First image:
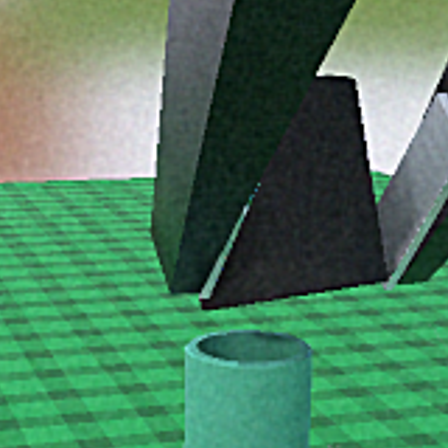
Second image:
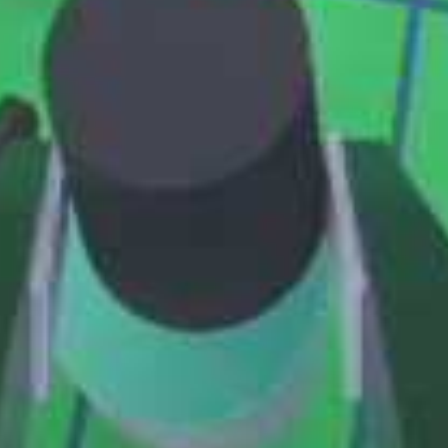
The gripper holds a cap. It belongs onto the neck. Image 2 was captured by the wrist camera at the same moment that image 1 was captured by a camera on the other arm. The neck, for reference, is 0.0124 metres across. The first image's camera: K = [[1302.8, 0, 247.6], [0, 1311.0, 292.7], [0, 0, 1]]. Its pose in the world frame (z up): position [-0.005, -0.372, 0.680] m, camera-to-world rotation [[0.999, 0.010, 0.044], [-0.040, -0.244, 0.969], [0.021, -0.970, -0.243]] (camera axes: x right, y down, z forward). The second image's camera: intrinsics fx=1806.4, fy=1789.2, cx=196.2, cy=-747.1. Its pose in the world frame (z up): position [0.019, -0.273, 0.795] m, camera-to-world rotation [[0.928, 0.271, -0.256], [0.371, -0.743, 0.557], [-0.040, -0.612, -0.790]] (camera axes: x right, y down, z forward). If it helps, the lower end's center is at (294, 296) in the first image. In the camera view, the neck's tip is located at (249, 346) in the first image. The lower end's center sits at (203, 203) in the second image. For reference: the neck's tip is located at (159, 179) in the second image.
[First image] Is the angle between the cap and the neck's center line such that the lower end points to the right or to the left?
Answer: Right
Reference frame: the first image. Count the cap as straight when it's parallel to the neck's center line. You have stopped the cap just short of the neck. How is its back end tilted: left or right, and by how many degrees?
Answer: Left, 11°
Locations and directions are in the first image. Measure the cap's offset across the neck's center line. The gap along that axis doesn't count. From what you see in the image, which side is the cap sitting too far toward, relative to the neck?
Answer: The right
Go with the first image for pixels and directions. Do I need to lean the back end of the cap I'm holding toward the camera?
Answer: Yes.
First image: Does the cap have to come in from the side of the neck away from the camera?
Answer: No
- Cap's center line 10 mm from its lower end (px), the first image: (278, 192)
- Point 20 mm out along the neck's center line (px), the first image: (253, 139)
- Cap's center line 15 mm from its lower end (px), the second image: (181, 88)
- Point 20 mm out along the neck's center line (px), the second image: (142, 118)
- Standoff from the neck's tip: 5.3 mm
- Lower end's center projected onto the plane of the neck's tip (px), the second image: (205, 216)
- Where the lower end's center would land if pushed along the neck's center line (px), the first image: (293, 350)
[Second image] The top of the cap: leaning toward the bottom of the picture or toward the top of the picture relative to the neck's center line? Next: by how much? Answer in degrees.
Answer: Up, 18°
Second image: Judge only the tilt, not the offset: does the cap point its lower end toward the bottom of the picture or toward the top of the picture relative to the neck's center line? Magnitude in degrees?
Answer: Down, 18°
